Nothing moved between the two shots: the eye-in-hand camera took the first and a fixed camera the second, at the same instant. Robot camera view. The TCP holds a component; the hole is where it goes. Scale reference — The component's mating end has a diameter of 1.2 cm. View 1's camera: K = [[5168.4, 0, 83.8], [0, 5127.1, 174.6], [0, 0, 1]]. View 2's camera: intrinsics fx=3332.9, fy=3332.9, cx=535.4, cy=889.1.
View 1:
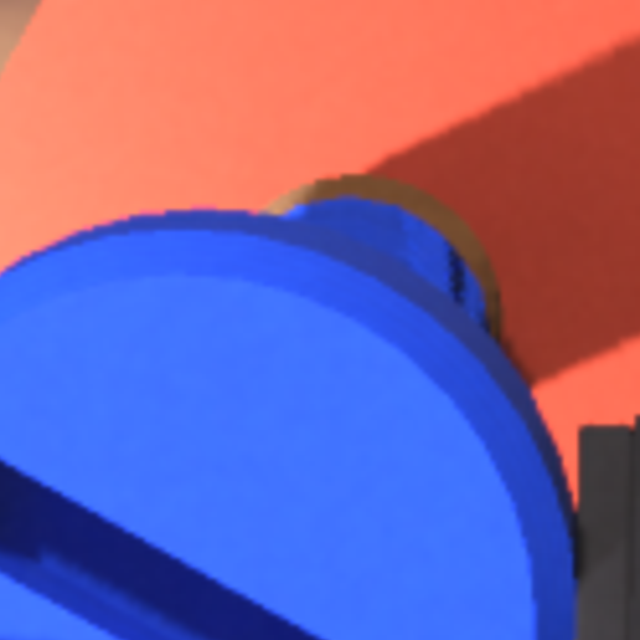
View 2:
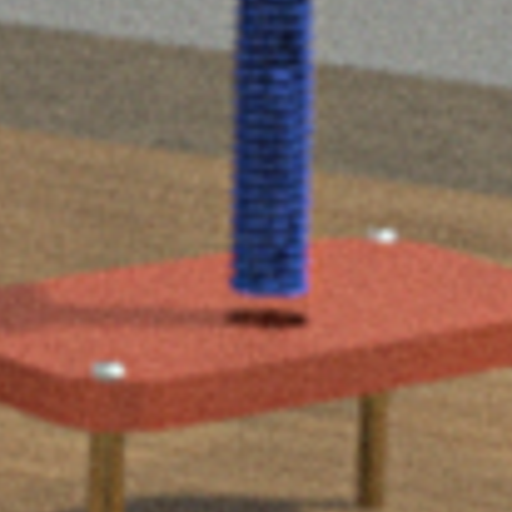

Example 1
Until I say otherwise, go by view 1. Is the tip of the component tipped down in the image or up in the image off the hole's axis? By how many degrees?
0°
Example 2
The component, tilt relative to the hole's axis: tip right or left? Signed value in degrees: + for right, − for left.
0
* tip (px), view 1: [351, 331]
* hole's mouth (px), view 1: [356, 318]
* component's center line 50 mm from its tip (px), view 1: [246, 511]
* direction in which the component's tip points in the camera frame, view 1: [0.12, -0.09, 0.99]
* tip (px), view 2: [267, 289]
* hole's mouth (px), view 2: [267, 319]
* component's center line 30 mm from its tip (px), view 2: [272, 78]
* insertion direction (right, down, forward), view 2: [-0.06, 0.92, 0.40]
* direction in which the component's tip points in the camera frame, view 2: [-0.05, 0.92, 0.40]
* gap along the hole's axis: 4 mm
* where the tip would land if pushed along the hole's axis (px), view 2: [266, 318]
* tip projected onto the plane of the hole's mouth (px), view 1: [358, 319]
